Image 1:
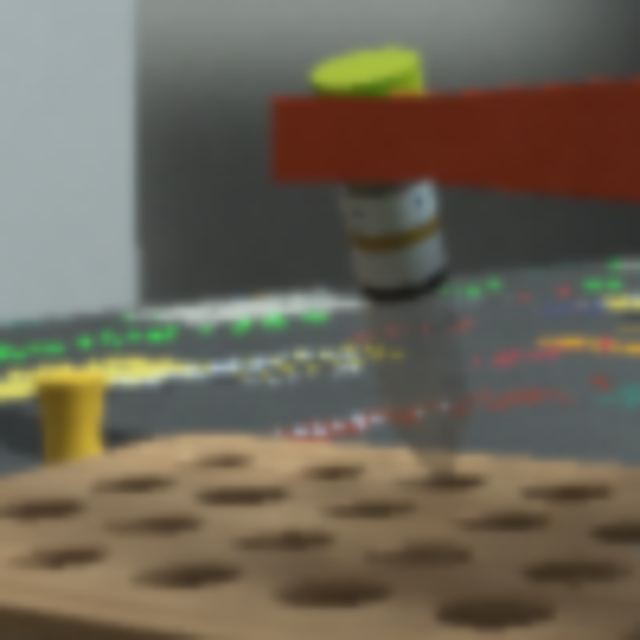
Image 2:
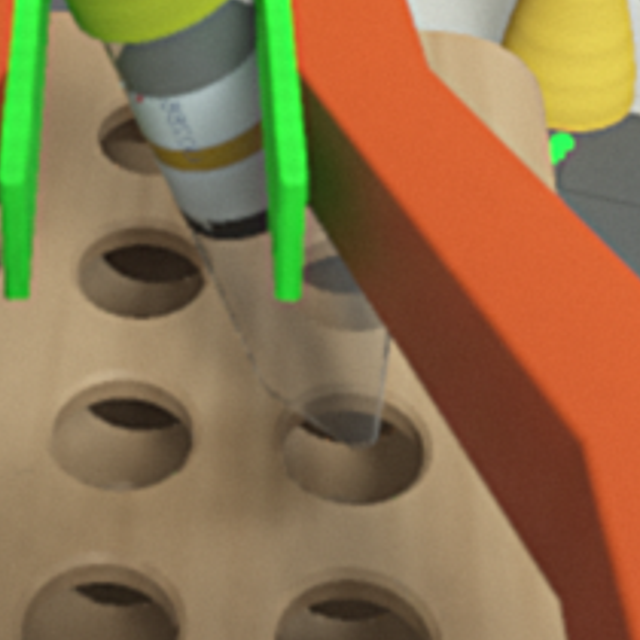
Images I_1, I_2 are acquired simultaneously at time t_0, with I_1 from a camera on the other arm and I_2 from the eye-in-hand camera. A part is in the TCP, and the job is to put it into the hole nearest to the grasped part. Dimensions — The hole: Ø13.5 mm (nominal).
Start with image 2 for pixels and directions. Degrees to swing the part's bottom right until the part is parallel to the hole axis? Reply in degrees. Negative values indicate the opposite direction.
-20

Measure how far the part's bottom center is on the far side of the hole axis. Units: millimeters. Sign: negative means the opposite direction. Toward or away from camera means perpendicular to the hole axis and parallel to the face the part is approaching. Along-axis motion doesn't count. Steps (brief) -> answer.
Image 2: bottom at [361, 436], hole at [352, 442]
Image 1: bottom at [442, 475], hole at [440, 480]
Let g be the gap along the axis, d the offset away from image 2's camera, and s the offset to the right in image 2
s ≈ 0.8 mm
In image 2 it looks 0.6 mm out along the axis: 0.68 g + 0.74 d = 0.6
In image 1 it looks 0.8 mm out along the axis: 0.98 g + 0.1 d + 0.16 s = 0.8
Solving: g = 0.7 mm, d = 0.2 mm
Answer: +0.2

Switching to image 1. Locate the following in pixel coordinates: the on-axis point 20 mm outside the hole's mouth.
[437, 349]

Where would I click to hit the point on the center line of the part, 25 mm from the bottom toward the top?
[412, 326]

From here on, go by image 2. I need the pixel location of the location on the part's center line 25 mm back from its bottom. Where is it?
[276, 243]

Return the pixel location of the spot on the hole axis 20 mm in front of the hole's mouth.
[363, 282]

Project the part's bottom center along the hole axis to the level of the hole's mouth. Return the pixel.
[361, 441]

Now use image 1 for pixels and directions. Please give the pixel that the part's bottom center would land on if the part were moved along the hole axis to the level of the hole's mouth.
[442, 480]

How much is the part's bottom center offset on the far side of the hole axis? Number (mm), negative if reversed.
+0.7

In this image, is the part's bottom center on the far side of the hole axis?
Yes
